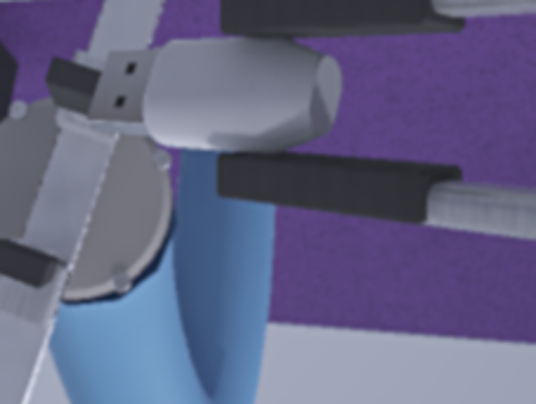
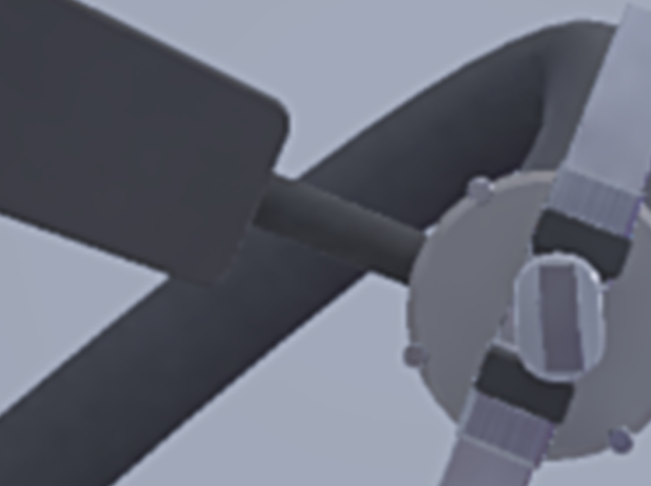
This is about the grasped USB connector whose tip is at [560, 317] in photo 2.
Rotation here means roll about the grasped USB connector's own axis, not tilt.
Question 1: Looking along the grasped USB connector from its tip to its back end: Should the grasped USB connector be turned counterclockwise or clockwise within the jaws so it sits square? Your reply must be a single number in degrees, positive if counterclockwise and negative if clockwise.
-25
